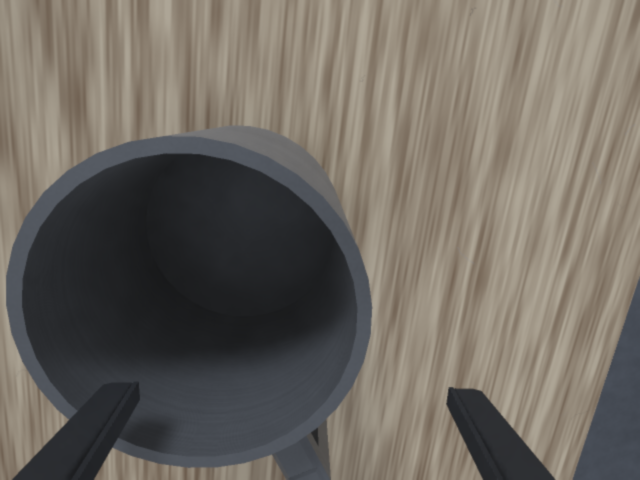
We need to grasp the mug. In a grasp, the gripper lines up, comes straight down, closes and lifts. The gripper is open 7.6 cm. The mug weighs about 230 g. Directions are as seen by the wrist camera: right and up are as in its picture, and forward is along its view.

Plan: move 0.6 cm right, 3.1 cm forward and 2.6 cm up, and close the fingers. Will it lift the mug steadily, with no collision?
Yes
